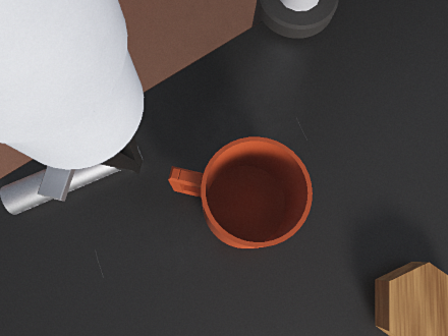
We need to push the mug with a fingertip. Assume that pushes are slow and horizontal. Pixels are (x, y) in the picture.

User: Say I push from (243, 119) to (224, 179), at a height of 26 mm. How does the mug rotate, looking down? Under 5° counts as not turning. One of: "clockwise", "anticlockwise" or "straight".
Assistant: anticlockwise
